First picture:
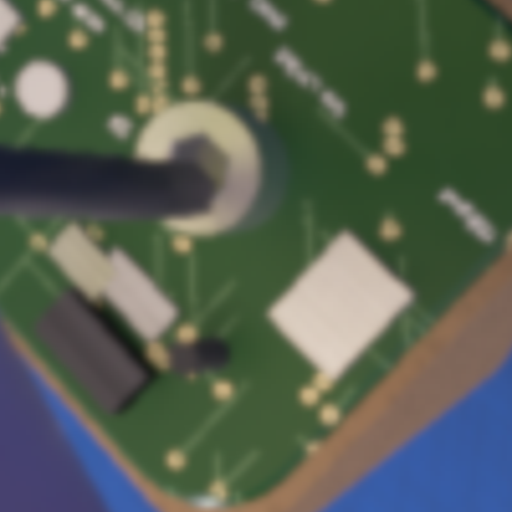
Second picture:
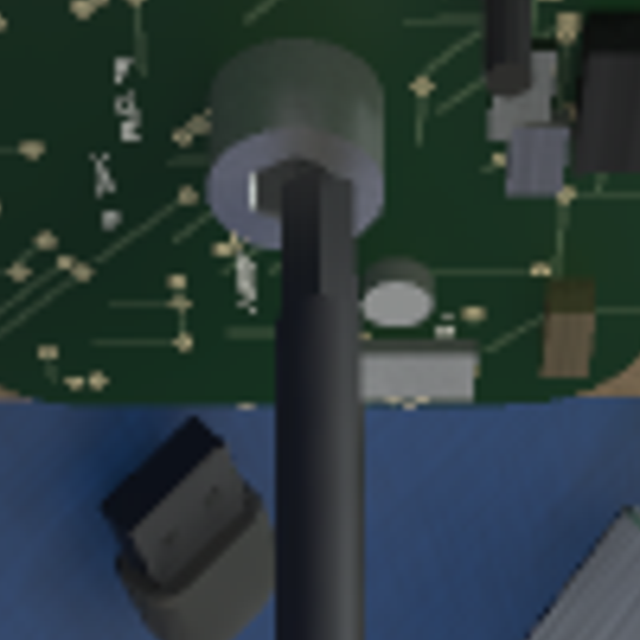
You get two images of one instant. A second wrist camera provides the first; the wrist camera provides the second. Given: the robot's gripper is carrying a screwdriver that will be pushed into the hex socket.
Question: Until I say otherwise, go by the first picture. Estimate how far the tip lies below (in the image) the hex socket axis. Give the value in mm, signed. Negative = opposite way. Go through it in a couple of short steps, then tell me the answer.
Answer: Tip at (191, 191), hex socket at (196, 167)
Gap along the axis ≈ 1.3 mm
Pushed straight in, it lands at (196, 191)
Its miss has a component of 24.0 px down in the image
Scale that way ≈ 11.44 px/mm
Offset = 24.0 / 11.44 = 2.1 mm
Answer: 2.1
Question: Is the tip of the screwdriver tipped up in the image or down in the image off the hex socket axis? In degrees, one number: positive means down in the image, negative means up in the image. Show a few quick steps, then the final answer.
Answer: Tip at (191, 191)
30 mm back along its center line: (31, 181)
If it were straight, that would be at (41, 192)
The difference has a component of 10.5 px up in the image
At about 13.13 px/mm, that's 10.5 / 13.13 = 0.8 mm
Its tail end leans asin(0.8 / 30) = 2° that way, so its tip points down in the image
Answer: 2
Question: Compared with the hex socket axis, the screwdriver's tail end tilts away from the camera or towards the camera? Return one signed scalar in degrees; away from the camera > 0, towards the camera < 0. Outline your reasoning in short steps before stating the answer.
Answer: If it were straight, the screwdriver would be seen about 22° from end-on
It's seen about 24° from end-on
Its tail end leans 24 - 22 = 2° away from the camera, so its tip points towards the camera
Answer: 2
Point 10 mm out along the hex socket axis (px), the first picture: (151, 166)
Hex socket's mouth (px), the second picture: (295, 192)
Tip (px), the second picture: (319, 192)
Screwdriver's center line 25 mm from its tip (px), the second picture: (319, 529)
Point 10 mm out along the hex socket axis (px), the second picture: (295, 316)
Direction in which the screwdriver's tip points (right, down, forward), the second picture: [0.00, -0.92, 0.38]
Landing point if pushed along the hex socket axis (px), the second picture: (319, 176)
